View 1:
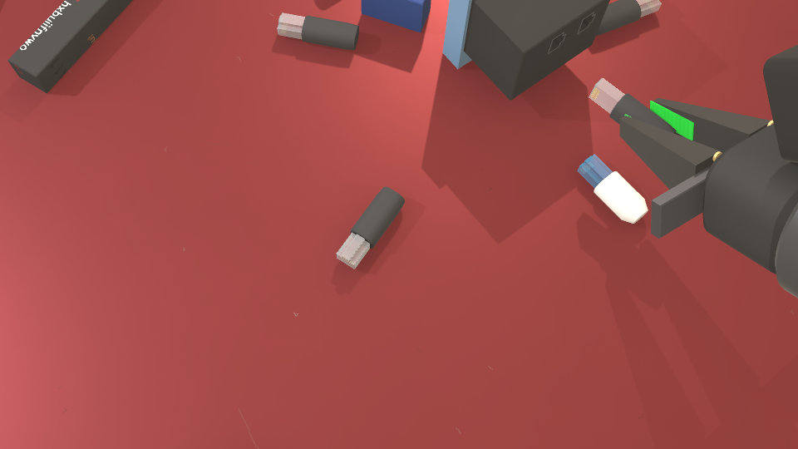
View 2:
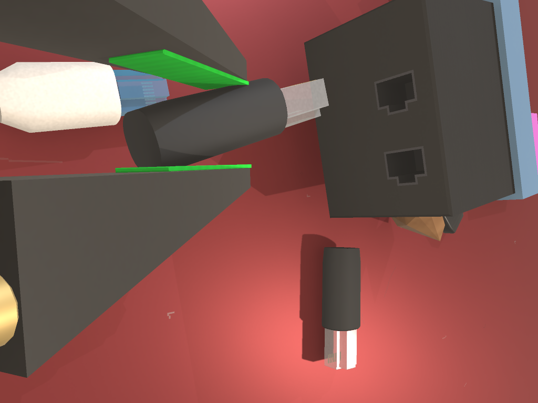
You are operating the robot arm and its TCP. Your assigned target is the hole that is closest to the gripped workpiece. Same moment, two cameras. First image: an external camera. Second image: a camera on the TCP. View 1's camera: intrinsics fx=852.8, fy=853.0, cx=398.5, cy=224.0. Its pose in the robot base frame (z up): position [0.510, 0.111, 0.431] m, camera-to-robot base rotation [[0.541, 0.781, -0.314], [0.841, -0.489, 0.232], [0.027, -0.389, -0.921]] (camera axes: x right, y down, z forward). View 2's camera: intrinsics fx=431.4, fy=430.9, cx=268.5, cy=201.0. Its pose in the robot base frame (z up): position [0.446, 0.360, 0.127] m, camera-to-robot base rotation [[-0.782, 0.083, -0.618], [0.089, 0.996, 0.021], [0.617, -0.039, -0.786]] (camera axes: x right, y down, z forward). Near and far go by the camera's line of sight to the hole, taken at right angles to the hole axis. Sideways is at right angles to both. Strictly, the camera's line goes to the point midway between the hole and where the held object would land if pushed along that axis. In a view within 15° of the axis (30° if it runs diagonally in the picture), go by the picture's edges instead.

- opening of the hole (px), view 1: (555, 43)
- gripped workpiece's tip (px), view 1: (595, 87)
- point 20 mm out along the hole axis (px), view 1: (581, 68)
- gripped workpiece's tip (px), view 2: (310, 95)
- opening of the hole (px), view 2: (394, 90)
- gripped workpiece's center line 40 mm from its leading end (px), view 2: (172, 134)
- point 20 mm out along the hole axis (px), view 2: (350, 91)
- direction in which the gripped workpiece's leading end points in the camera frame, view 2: [0.74, -0.34, 0.58]
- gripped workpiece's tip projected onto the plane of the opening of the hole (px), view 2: (386, 93)
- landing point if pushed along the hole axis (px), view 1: (554, 46)
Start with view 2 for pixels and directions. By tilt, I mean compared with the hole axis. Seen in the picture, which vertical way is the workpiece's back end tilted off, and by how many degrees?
Down, 10°
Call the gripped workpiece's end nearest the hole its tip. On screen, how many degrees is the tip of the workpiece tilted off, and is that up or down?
10°, up
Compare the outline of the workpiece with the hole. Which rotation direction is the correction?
Counterclockwise
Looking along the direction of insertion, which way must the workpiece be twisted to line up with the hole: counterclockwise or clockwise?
counterclockwise
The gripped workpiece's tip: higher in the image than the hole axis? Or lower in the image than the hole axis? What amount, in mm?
lower, 1 mm
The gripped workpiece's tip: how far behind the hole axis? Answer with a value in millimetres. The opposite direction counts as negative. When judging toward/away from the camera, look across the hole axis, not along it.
3
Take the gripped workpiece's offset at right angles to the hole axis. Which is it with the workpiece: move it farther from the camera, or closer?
Move it closer to the camera, 3 mm.
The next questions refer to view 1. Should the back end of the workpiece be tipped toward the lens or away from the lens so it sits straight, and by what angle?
Toward the lens, 6°
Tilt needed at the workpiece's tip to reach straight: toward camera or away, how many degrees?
Away, 6°
